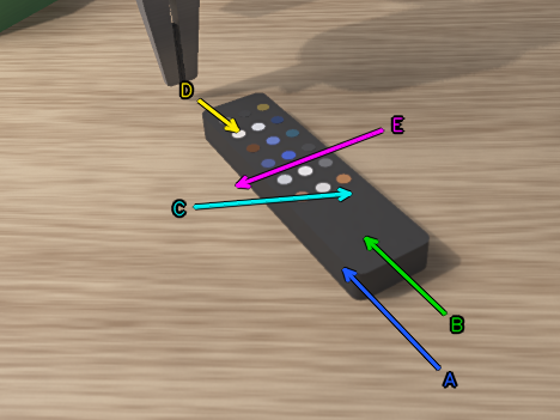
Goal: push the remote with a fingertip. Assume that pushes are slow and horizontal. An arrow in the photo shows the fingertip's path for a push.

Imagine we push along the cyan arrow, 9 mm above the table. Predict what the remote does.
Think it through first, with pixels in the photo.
The push goes from (195, 206) to (349, 193).
In the photo, it goes mostly right.
The center of mass is at (301, 180).
The push's line passes below the center of mass.
Pushing right, below the center of mass, turns it counterclockwise.
Answer: It slides, and turns counterclockwise by about 25° (seen from above).
